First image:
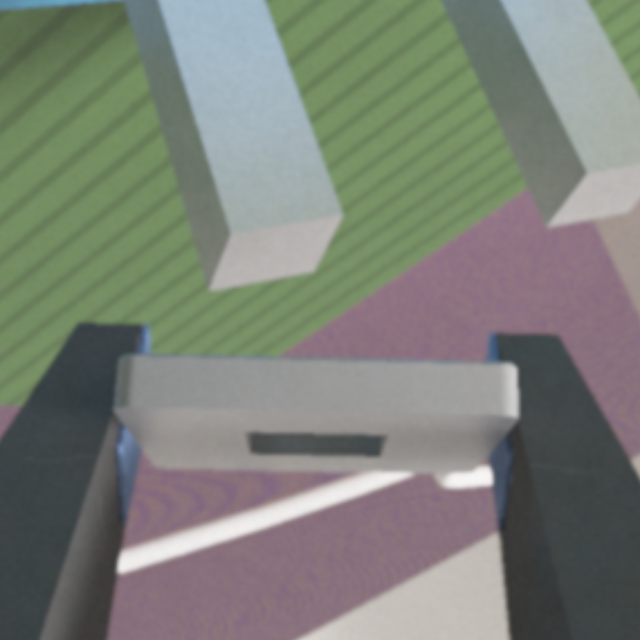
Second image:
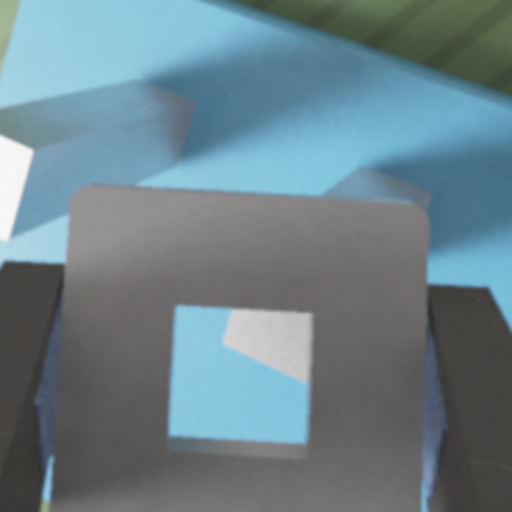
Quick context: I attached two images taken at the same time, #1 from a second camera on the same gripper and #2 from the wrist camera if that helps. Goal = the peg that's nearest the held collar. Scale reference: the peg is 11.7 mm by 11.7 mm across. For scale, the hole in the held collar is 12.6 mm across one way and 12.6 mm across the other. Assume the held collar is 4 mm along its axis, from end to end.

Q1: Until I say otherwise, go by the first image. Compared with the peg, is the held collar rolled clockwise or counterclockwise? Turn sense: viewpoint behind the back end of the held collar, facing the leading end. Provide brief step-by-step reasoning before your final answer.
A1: Across its leading end, its midline runs from [140, 393] to [492, 401]
Matched to the peg, that would run from [141, 383] to [480, 410]
So it's rolled about 16° counterclockwise
Answer: counterclockwise

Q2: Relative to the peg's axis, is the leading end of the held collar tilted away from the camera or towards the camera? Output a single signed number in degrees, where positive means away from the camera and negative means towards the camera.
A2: -6

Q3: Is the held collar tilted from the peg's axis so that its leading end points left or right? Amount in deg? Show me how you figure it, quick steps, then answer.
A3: Leading end at [317, 397]
10 mm back along its center line: [313, 510]
If it were straight, that would be at [351, 501]
The difference has a component of 39.2 px left
At about 11.29 px/mm, that's 39.2 / 11.29 = 3.5 mm
Its back end leans asin(3.5 / 10) = 20° that way, so its leading end points right
Answer: 20° right

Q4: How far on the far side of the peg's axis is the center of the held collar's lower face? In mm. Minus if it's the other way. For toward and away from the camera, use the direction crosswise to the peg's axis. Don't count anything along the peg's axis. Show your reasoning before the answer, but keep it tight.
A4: The first image: leading end at [317, 397], peg at [274, 253]
The second image: leading end at [240, 369], peg at [285, 316]
Let g be the gap along the axis, d the offset away from the first image's camera, and s the offset to the right in the first image
s ≈ -0.4 mm
In the first image it looks 13.8 mm out along the axis: 0.91 g + 0.41 d = 13.8
In the second image it looks 6.4 mm out along the axis: 0.43 g - 0.63 d + 0.65 s = 6.4
Solving: g = 15.2 mm, d = -0.2 mm
Answer: -0.2
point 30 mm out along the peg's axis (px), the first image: [373, 554]
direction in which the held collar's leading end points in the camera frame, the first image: [0.01, -0.89, 0.46]
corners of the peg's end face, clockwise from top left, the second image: [252, 246], [351, 289], [319, 389], [222, 343]
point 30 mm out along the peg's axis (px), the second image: [173, 433]
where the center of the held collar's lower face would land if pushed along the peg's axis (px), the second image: [288, 318]
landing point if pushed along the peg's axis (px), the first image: [271, 254]
